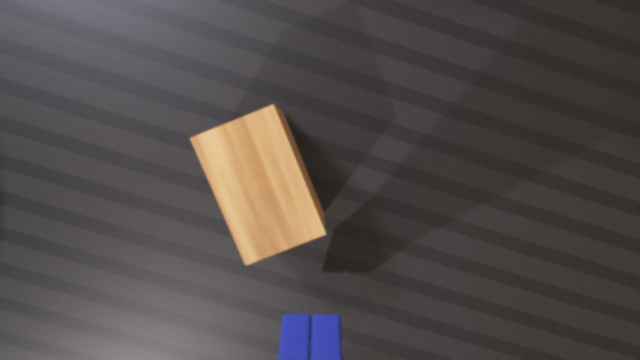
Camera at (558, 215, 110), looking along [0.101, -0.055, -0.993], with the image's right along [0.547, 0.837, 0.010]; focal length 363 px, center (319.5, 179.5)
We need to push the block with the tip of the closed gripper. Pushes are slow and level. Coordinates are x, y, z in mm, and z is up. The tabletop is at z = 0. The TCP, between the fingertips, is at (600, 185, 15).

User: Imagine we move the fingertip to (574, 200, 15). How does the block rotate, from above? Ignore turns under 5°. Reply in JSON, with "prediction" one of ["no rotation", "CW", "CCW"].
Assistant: {"prediction": "CCW"}
